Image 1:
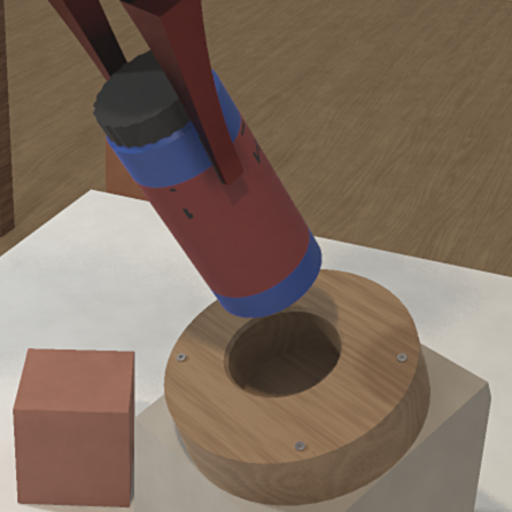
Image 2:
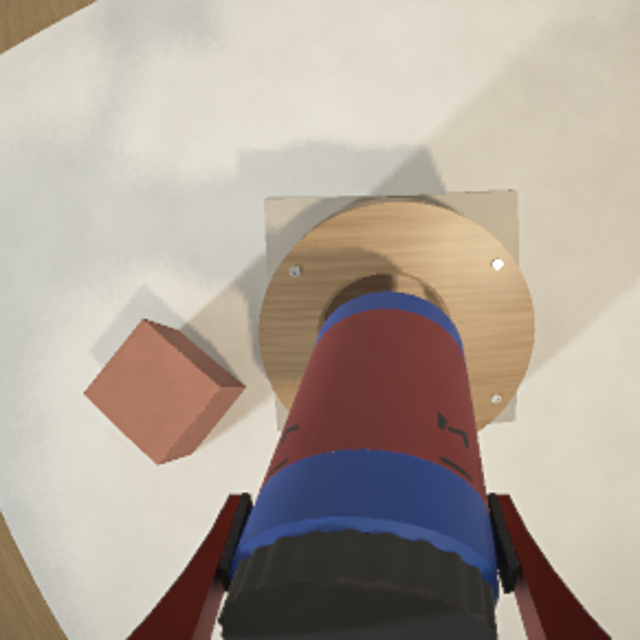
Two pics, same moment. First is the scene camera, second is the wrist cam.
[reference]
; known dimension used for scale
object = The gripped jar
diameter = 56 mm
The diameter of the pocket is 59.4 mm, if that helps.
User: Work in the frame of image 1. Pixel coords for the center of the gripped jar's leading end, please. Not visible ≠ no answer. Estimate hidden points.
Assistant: (270,275)
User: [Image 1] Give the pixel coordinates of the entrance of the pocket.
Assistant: (283,350)
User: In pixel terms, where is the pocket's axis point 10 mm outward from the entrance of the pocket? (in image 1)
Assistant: (278,337)
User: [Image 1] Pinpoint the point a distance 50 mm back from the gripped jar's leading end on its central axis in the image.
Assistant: (225,206)
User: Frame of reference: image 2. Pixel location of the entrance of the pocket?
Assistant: (385,335)
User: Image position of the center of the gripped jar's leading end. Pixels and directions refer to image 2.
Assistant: (389,355)
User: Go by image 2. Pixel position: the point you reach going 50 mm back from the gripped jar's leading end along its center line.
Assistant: (381,433)
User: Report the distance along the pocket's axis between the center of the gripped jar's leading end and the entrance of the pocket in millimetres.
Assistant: 48 mm
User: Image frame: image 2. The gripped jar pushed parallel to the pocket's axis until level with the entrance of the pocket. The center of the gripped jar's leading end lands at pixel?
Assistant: (385,321)
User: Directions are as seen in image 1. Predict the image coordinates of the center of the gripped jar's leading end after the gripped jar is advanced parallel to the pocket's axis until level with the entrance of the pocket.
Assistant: (293,342)
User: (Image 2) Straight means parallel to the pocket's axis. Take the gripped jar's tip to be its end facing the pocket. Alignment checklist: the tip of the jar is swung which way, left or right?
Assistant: right
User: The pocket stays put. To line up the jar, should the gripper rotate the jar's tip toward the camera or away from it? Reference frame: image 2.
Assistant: Rotate the tip 8.9° away from the camera.
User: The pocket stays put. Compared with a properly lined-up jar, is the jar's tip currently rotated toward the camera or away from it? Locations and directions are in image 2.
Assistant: The tip is rotated 8.9° toward the camera.
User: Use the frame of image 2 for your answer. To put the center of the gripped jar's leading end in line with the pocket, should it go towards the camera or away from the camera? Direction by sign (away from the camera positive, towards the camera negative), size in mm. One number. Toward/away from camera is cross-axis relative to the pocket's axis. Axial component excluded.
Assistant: 7
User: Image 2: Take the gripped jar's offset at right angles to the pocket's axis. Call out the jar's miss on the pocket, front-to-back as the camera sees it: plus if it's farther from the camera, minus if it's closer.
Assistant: -7 mm
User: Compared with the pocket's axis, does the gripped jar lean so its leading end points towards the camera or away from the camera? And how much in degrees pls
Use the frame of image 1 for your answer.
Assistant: away, 0.2°
